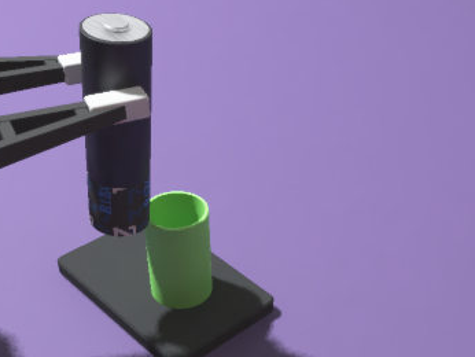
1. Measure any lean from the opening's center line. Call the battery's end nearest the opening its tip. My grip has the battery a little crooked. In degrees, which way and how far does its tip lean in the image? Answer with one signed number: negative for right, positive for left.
6°

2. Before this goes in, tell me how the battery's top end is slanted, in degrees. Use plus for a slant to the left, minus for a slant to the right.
-6°

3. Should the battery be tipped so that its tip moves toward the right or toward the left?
Its tip should move toward the right.

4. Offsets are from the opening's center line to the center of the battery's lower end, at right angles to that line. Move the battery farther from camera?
Yes

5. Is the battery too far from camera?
No

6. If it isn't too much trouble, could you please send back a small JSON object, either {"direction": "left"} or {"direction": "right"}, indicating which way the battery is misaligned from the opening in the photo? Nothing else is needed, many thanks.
{"direction": "left"}

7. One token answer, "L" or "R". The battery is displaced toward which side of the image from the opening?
L
